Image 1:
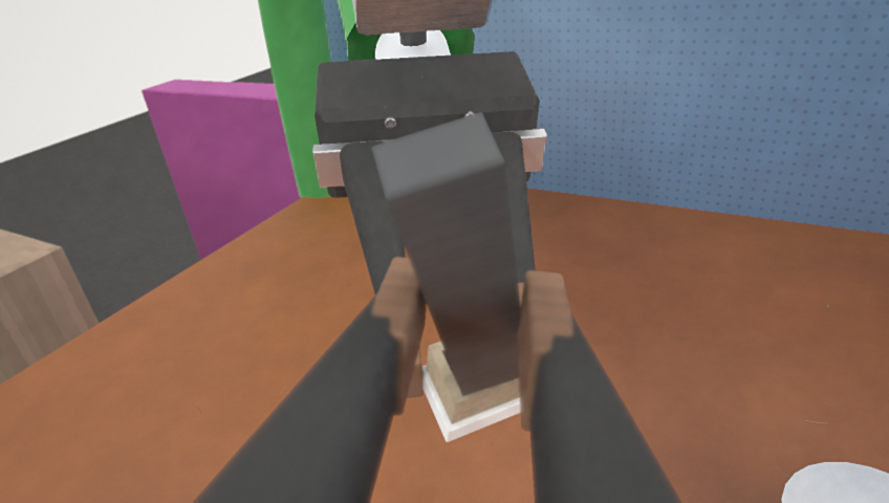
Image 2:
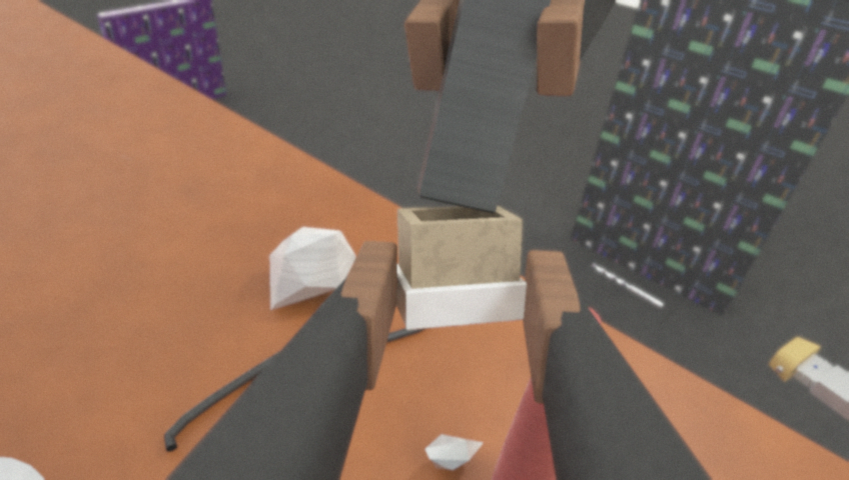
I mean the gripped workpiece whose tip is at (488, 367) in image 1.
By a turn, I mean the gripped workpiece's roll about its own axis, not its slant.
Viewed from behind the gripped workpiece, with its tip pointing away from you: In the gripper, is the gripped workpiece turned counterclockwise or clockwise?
counterclockwise
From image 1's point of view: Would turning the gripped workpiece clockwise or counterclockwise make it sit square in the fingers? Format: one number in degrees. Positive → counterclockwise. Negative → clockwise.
-22.0
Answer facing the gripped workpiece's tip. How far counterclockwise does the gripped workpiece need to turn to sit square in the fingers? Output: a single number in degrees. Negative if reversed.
22.0
